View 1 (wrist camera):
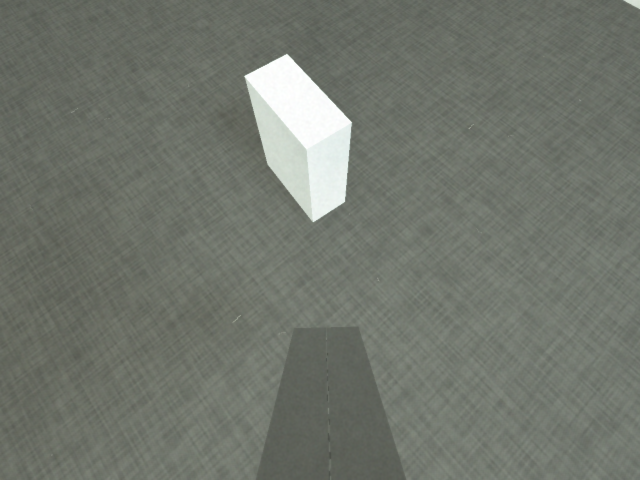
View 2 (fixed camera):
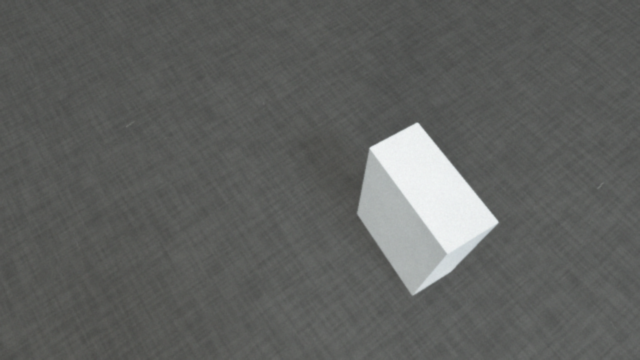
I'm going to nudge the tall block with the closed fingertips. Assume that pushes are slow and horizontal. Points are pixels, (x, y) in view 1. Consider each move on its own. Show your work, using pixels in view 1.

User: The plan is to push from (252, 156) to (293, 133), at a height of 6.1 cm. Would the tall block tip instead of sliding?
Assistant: Center of mass: (301, 147)
The push is 6.1 cm up, and the edge of the base is 1.5 cm past the center of mass.
Tipping takes table friction over about 0.2, and most tables have more.
Answer: Yes

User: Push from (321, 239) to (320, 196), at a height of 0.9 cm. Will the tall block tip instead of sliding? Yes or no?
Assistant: Center of mass: (301, 147)
The push is 0.9 cm up, and the edge of the base is 3.4 cm past the center of mass.
Tipping takes table friction over about 3.8, and most tables have less.
Answer: No

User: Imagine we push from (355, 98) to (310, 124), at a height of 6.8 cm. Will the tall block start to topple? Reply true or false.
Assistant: Center of mass: (301, 147)
The push is 6.8 cm up, and the edge of the base is 1.5 cm past the center of mass.
Tipping takes table friction over about 0.2, and most tables have more.
Answer: true
